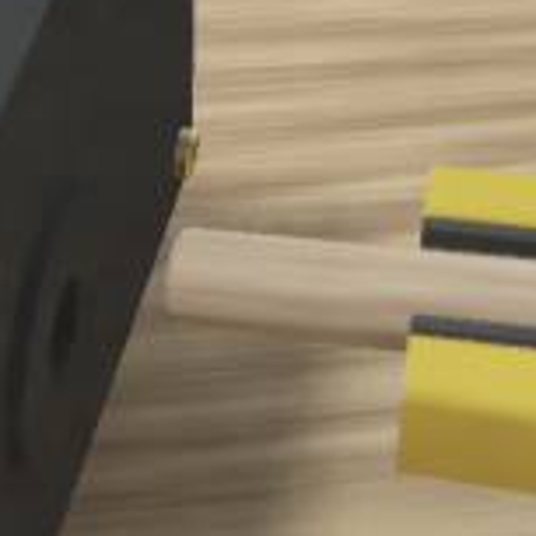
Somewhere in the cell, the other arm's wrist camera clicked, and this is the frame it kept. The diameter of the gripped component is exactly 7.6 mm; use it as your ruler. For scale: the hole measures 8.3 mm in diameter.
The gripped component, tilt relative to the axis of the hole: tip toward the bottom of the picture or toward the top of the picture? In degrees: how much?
4° down

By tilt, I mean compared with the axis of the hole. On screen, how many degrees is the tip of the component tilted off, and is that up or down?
4°, down

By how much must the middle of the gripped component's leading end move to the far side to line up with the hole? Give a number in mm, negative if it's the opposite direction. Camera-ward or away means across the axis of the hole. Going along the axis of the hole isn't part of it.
0.6

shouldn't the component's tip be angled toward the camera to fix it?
yes

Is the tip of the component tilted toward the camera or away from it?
away
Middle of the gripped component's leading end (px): (178, 277)
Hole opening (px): (64, 329)
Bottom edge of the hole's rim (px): (54, 383)
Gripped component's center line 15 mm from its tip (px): (372, 296)
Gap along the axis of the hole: 7.9 mm
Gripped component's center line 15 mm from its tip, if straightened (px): (375, 311)
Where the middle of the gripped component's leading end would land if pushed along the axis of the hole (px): (75, 259)
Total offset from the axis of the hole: 5.3 mm
